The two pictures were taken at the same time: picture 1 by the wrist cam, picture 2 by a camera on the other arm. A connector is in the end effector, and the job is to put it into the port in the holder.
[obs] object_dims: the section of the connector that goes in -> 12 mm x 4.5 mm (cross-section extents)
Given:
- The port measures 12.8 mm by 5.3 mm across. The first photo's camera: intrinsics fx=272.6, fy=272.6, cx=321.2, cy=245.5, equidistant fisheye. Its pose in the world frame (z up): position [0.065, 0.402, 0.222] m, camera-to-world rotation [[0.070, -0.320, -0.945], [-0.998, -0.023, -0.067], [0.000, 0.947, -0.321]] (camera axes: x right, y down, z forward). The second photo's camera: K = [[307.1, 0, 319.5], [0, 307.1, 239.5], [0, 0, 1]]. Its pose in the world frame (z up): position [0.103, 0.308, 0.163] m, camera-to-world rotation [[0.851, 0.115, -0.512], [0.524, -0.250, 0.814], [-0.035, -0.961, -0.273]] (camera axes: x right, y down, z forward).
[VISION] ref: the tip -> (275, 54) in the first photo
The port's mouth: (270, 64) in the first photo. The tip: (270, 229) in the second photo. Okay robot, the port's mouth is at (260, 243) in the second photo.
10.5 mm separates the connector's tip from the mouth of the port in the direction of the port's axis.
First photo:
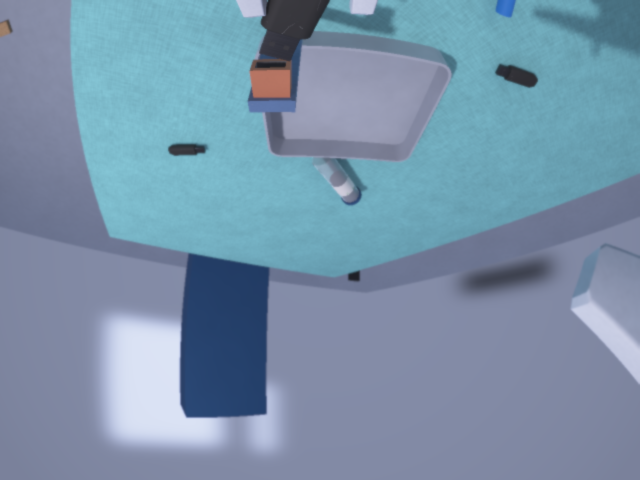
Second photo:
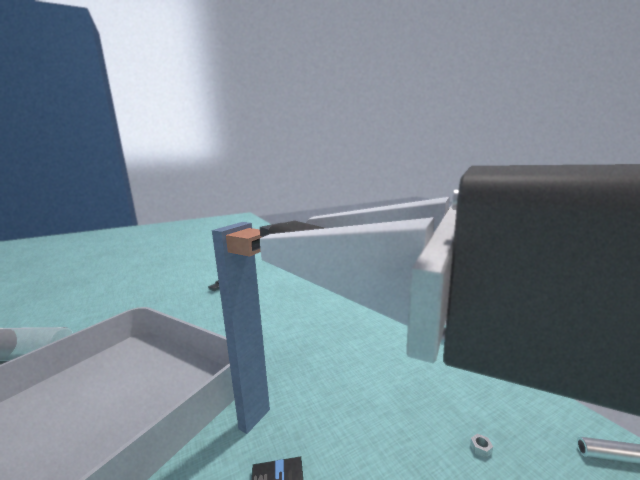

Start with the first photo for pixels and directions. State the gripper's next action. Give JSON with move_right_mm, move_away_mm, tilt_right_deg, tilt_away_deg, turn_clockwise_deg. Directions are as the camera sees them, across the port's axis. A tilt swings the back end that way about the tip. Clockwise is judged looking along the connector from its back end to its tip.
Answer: {"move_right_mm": -1.9, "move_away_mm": 9.5, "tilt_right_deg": -19, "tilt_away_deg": 4, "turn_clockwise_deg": 0}
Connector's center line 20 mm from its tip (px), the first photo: (293, 10)
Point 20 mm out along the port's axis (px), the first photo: (268, 23)
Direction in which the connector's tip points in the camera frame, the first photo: [-0.40, 0.28, 0.87]
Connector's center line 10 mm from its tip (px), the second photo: (282, 232)
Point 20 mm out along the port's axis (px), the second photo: (292, 248)
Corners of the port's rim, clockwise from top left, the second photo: (251, 241), (268, 235), (269, 244), (252, 251)
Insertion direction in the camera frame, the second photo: [-0.85, -0.11, 0.51]
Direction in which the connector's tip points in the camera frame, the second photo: [-0.62, -0.18, 0.76]
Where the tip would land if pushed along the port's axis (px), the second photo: (254, 227)
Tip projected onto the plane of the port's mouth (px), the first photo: (276, 76)
